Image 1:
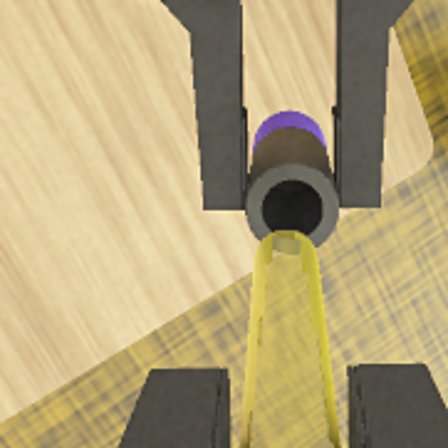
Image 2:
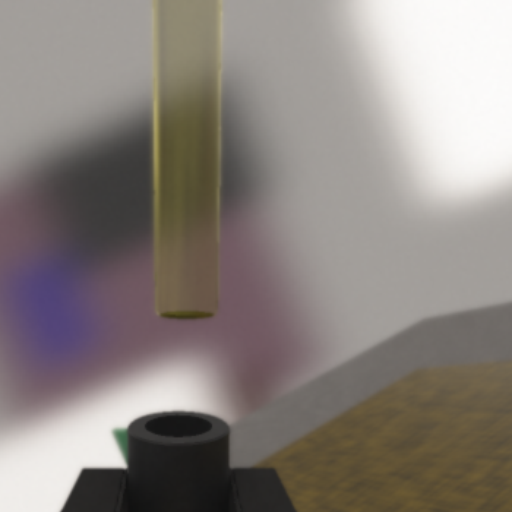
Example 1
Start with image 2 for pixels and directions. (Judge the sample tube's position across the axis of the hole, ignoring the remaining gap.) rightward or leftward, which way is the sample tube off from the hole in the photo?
rightward
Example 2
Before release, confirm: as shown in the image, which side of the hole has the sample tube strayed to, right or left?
Right
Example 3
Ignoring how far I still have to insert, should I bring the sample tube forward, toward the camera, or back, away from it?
I should bring it forward.
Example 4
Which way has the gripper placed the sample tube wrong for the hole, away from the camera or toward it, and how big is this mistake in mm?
Away from the camera, 4.9 mm.
